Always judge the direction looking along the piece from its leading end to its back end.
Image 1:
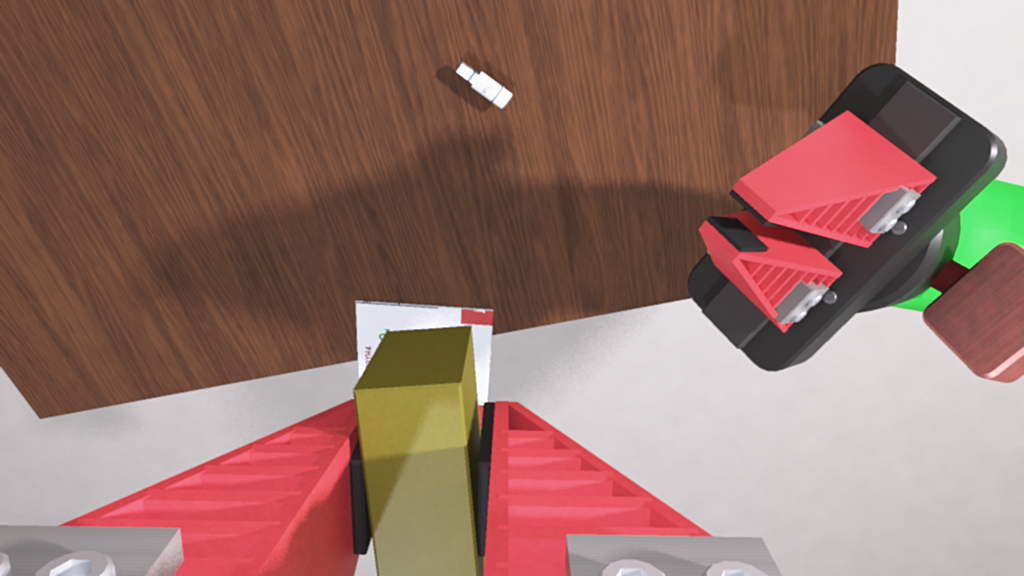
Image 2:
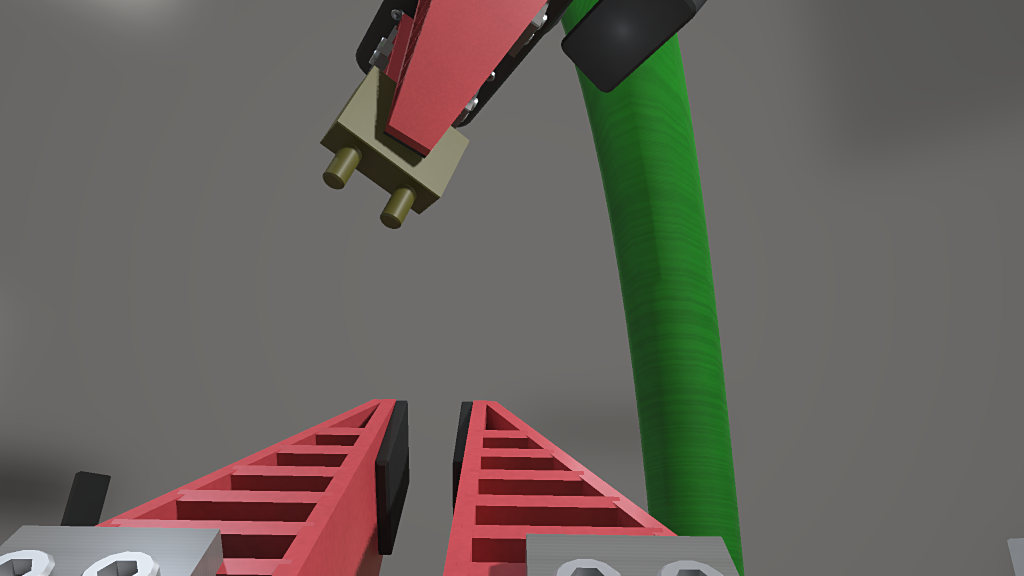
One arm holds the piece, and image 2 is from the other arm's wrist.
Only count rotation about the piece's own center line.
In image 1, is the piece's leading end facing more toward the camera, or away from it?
Away
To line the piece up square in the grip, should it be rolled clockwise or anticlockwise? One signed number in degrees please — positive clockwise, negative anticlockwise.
-5
